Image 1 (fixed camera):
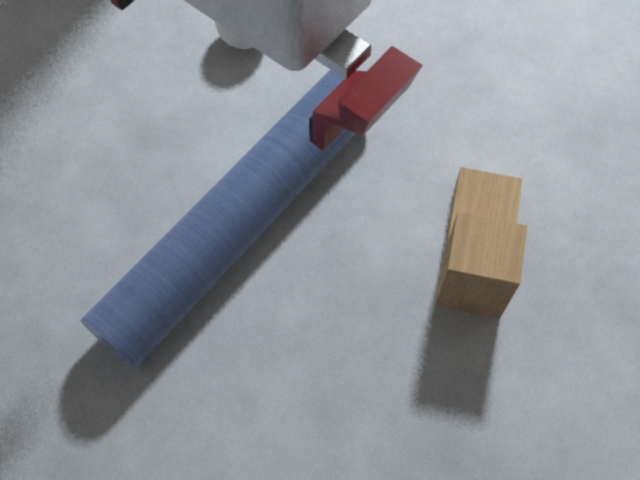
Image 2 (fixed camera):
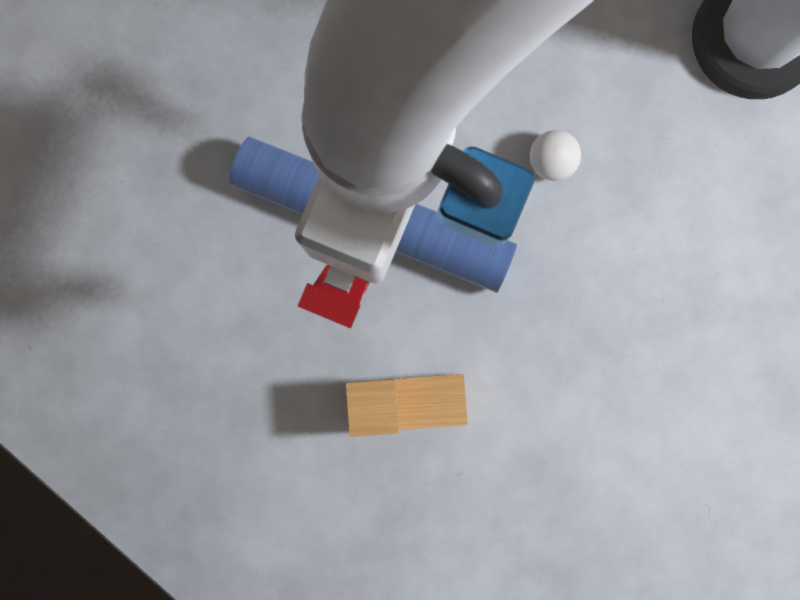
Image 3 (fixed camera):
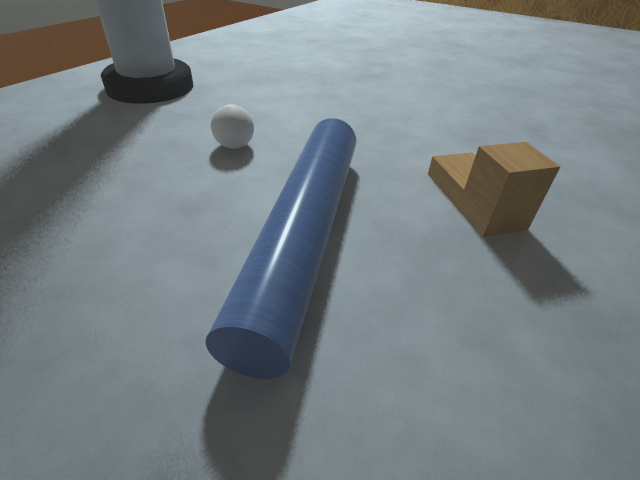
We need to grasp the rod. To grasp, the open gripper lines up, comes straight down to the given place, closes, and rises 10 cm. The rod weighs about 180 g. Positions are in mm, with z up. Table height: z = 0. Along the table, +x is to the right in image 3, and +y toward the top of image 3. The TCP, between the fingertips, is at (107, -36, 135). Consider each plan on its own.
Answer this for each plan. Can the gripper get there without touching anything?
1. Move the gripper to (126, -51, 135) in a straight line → Yes.
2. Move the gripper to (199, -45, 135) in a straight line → Yes.
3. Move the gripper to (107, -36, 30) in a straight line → Yes.
